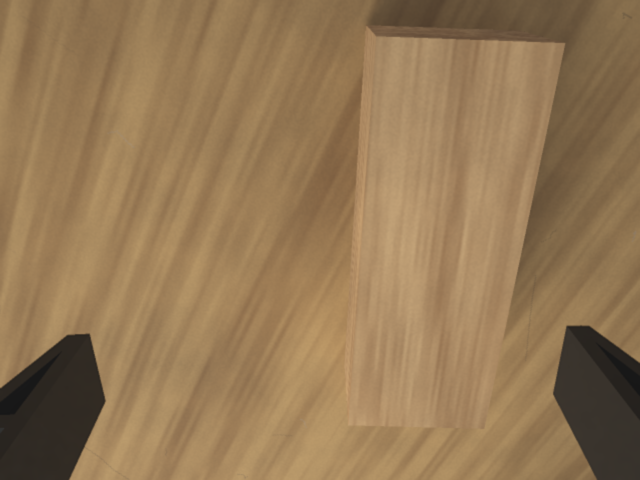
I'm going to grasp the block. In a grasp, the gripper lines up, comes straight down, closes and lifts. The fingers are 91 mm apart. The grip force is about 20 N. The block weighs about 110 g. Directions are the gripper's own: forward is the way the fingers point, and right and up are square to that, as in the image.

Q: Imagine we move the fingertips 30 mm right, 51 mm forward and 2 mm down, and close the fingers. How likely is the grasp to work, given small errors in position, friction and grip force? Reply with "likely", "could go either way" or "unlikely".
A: could go either way
